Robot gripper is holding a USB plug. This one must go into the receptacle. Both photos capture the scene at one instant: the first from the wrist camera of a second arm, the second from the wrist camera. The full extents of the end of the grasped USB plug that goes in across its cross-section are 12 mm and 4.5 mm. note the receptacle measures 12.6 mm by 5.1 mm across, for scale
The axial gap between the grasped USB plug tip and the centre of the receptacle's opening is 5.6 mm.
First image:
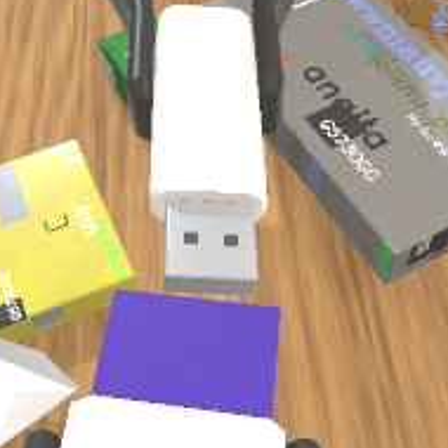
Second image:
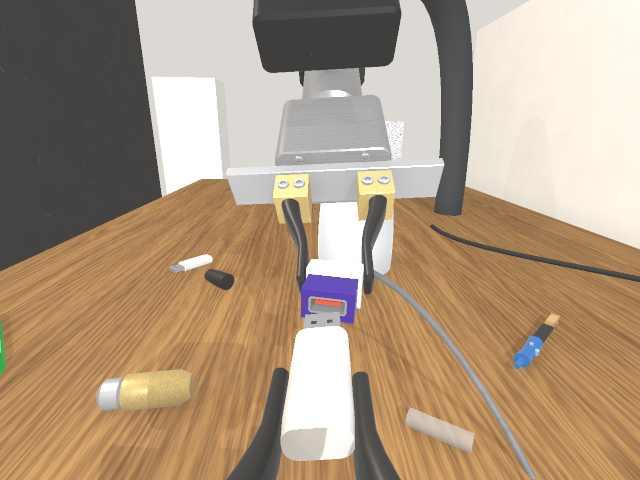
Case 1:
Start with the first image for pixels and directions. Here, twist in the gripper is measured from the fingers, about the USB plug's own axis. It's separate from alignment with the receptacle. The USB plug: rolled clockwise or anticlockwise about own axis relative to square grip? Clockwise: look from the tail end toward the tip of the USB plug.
Anticlockwise
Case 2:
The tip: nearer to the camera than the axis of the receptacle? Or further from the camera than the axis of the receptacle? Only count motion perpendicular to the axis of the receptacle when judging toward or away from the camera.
Further
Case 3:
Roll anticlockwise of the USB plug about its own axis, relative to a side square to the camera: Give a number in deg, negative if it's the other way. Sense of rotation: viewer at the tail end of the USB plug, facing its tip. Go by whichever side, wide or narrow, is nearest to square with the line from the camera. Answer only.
7.1
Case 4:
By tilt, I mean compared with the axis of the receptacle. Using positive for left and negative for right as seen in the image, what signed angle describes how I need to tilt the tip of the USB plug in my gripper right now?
8.5°
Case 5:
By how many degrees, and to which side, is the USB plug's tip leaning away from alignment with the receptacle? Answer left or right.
8.5 degrees, right
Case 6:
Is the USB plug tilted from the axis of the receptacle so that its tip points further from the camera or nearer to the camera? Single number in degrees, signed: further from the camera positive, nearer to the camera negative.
-1.6
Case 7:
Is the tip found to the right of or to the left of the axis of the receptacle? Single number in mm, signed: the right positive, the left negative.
0.8
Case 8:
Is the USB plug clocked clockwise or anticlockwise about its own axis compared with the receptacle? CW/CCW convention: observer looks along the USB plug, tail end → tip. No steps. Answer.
Anticlockwise
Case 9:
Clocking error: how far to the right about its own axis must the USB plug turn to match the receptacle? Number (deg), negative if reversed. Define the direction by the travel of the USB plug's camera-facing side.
-8.7
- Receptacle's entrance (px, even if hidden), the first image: [199, 319]
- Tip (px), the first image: [210, 286]
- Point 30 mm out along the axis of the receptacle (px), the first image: [227, 130]
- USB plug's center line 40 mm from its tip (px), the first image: [204, 64]
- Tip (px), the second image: [322, 318]
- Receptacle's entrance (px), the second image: [327, 306]
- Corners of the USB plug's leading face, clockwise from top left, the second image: [305, 314], [339, 311], [340, 322], [306, 325]
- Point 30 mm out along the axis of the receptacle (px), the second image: [310, 358]
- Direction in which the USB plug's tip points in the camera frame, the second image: [0.03, -0.31, 0.95]
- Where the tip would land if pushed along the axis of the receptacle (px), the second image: [325, 310]
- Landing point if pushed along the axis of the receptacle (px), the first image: [204, 326]
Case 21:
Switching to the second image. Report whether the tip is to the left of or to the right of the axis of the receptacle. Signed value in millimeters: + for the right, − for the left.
-0.1
